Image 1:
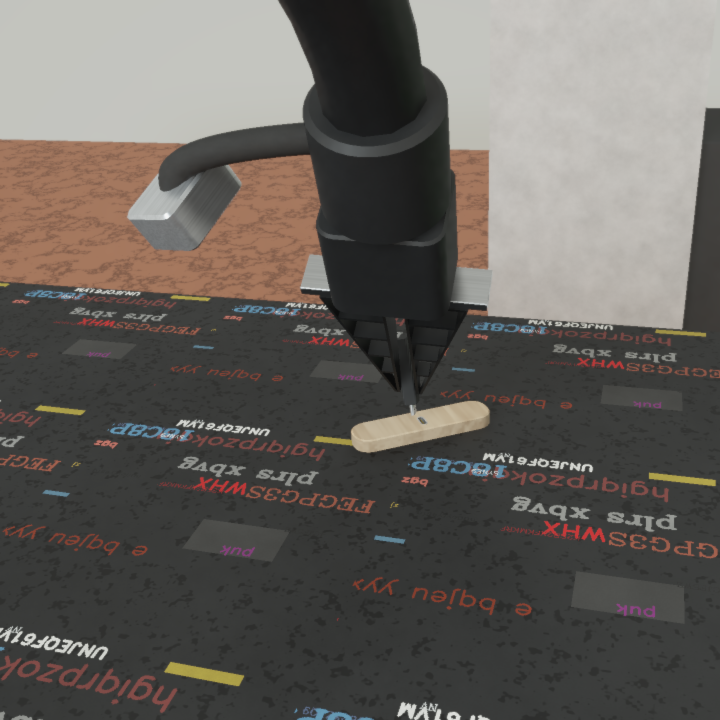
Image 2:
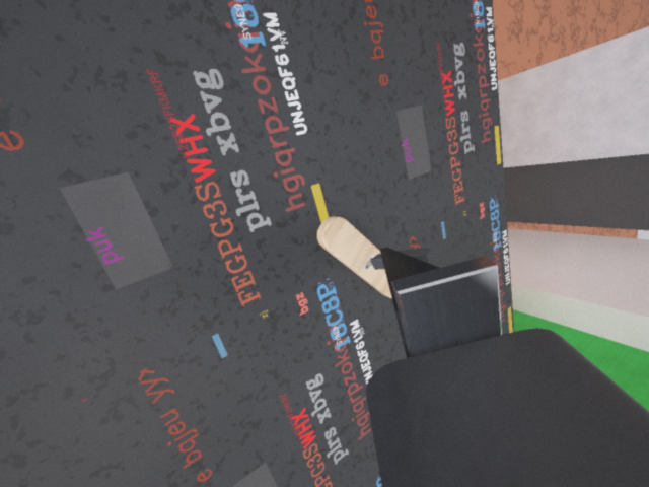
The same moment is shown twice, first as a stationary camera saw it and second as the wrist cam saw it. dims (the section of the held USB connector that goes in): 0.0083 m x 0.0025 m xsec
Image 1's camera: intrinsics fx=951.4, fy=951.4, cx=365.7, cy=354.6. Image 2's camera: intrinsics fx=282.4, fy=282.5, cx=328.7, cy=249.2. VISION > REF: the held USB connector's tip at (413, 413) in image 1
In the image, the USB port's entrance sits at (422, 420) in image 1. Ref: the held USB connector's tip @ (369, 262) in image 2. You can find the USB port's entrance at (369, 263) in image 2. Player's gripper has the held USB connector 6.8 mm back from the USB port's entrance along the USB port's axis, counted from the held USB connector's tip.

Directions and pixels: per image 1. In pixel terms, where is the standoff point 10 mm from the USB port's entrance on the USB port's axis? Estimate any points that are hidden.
(421, 406)
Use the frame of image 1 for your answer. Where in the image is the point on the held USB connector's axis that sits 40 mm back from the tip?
(403, 351)
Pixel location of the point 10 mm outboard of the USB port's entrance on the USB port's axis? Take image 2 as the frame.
(378, 266)
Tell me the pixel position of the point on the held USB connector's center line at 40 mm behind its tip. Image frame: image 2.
(418, 257)
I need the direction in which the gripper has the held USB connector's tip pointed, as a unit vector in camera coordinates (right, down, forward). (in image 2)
[-0.60, 0.10, 0.79]
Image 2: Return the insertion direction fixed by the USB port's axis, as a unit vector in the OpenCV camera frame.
[-0.49, -0.15, 0.86]
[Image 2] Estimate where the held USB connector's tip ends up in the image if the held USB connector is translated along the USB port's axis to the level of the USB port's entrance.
(363, 260)
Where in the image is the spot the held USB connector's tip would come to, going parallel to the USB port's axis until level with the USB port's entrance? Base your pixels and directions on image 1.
(414, 423)
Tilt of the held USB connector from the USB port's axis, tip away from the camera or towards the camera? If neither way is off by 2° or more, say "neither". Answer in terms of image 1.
Towards
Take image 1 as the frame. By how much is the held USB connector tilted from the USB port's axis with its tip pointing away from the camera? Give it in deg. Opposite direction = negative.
-14
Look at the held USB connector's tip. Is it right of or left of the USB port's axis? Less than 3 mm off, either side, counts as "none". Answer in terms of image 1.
Left
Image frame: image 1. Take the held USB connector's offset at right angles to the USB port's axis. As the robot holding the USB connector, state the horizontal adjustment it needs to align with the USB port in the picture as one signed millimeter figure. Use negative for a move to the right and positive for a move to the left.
-5 mm
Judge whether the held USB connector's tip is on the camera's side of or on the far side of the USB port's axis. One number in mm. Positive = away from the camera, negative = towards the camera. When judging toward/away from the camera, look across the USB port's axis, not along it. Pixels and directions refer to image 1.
-3
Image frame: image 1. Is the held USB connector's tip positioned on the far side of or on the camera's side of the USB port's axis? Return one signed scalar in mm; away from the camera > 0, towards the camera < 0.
-3
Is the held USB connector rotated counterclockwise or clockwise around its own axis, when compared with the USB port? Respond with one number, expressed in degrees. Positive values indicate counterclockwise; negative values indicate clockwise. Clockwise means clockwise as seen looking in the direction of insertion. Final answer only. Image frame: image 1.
-31
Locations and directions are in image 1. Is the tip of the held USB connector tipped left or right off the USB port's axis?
Right
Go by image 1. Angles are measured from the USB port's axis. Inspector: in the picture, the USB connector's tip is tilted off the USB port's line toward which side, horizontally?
Right
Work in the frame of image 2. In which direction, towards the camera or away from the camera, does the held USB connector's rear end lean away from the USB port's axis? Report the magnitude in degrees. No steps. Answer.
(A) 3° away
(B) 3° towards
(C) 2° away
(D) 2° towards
A
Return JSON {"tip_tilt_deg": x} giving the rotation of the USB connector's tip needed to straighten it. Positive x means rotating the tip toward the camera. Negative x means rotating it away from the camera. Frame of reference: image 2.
{"tip_tilt_deg": -3}
